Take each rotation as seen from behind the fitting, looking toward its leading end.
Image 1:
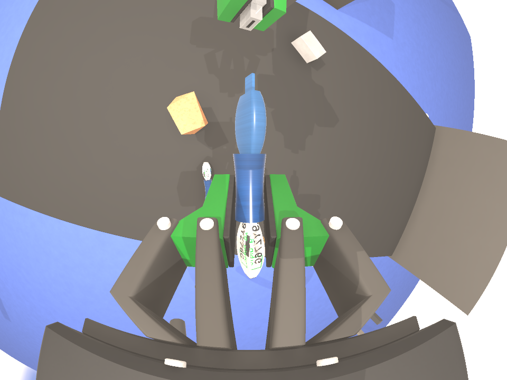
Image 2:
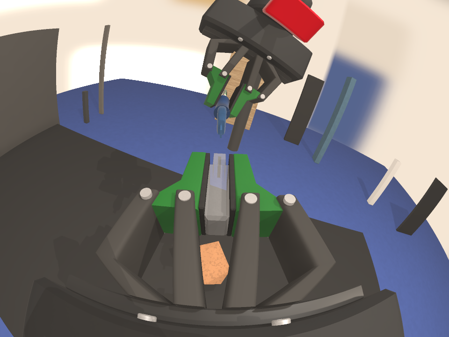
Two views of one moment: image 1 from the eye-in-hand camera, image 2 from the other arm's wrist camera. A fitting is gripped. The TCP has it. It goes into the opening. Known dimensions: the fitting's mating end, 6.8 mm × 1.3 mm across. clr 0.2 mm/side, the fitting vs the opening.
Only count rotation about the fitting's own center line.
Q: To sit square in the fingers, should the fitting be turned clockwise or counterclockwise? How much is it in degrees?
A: 27° counterclockwise
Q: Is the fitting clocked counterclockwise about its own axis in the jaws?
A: no
